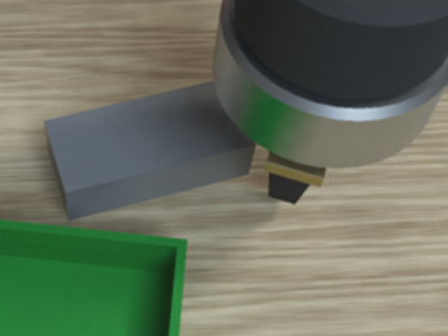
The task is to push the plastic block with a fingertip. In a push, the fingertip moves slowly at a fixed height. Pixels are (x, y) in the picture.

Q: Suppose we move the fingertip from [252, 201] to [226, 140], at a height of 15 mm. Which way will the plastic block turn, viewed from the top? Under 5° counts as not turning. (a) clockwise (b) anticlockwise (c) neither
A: b
